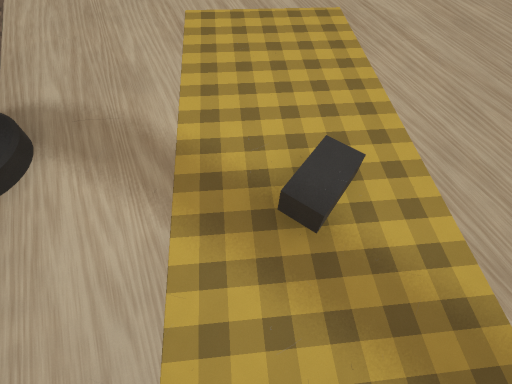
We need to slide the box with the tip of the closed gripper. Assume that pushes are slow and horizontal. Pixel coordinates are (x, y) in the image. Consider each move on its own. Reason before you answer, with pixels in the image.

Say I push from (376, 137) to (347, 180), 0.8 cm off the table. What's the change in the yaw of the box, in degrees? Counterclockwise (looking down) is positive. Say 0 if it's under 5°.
Center of mass: (321, 182)
Looking along the push, its line passes 1.4 cm left of the center of mass.
Pushing on the left turns it clockwise.
Answer: -18

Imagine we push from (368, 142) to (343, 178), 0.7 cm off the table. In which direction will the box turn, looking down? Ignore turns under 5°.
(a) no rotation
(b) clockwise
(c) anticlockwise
Center of mass: (321, 182)
Looking along the push, its line passes 1.1 cm left of the center of mass.
Pushing on the left turns it clockwise.
Answer: b

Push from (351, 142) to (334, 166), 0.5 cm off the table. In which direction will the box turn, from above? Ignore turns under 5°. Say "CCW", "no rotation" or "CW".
Center of mass: (321, 182)
Looking along the push, its line passes 0.1 cm right of the center of mass.
That leaves almost no lever to turn it.
Answer: no rotation
